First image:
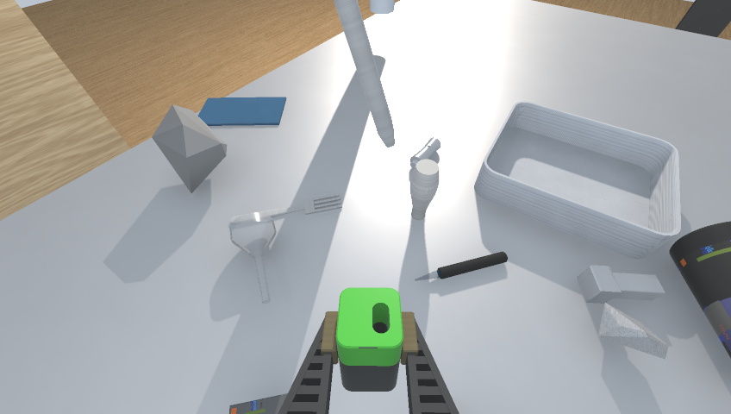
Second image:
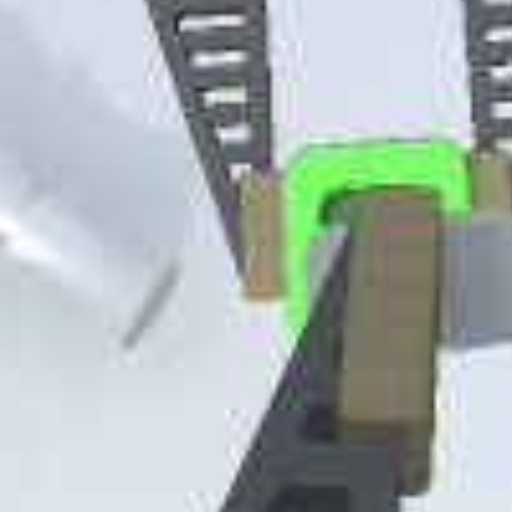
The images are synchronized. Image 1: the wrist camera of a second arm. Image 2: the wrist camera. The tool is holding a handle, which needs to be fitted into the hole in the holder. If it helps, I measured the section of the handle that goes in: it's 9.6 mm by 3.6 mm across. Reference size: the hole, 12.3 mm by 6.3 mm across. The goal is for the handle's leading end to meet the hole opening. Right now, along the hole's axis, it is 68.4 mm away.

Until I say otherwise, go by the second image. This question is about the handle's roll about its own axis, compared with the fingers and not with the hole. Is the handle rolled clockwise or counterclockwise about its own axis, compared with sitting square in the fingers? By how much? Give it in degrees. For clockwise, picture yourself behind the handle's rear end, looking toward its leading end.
counterclockwise, 10°

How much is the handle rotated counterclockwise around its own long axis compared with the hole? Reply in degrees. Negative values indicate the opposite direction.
2

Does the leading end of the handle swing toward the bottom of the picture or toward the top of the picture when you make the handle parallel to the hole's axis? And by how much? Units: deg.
up, 1°

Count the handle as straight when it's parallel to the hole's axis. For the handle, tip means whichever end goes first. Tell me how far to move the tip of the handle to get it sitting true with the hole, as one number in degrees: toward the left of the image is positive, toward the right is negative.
-18°

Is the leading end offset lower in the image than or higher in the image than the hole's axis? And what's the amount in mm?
lower, 5.0 mm
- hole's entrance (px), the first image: [380, 317]
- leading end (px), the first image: [389, 141]
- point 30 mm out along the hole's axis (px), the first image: [383, 264]
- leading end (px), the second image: [316, 286]
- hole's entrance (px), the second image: [345, 236]
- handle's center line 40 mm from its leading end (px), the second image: [467, 278]
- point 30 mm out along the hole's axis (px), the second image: [334, 232]
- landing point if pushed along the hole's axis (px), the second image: [345, 279]
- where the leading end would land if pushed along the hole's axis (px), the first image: [381, 305]
